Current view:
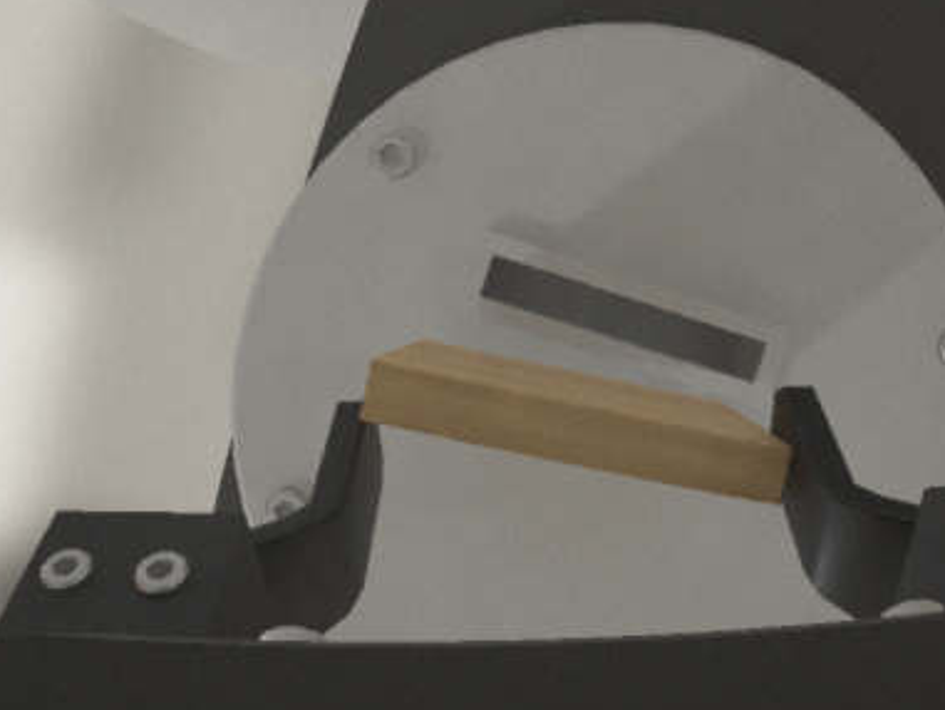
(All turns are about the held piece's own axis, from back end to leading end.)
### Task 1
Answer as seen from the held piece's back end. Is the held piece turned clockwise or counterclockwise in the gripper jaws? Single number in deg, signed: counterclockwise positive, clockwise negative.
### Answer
-14

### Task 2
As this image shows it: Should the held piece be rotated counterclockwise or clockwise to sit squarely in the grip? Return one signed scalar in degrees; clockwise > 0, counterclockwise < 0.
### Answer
-14

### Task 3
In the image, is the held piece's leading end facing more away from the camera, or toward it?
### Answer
away
